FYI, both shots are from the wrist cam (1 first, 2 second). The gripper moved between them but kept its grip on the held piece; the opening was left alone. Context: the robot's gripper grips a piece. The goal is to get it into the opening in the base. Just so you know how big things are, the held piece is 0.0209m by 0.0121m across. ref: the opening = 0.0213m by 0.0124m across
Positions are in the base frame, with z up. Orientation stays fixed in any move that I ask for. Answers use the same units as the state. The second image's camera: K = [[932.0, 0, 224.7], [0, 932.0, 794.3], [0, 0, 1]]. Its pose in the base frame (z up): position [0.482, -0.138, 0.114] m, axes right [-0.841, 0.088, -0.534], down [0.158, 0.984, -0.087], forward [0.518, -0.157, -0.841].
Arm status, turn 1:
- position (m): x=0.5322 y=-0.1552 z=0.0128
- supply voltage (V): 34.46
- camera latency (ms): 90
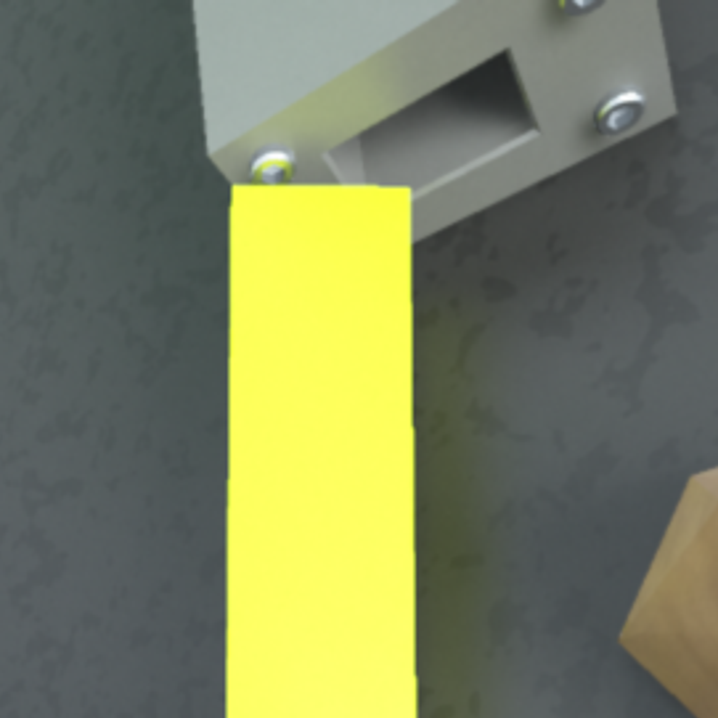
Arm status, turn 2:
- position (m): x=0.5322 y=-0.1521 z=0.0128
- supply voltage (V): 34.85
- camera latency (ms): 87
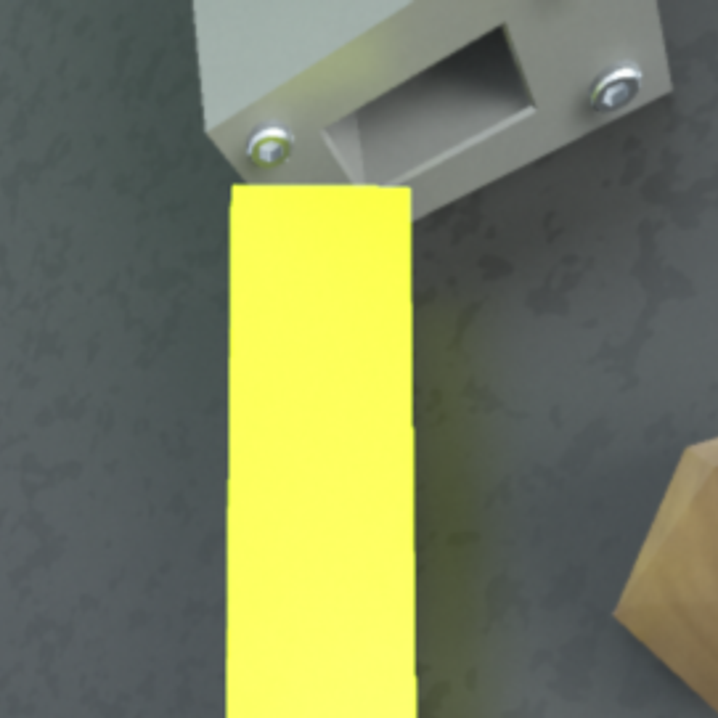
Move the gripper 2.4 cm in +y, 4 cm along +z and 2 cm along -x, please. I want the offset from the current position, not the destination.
x=-0.0200 y=0.0240 z=0.0400
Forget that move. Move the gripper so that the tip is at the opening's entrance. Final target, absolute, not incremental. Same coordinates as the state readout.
x=0.5171 y=-0.1584 z=0.0117
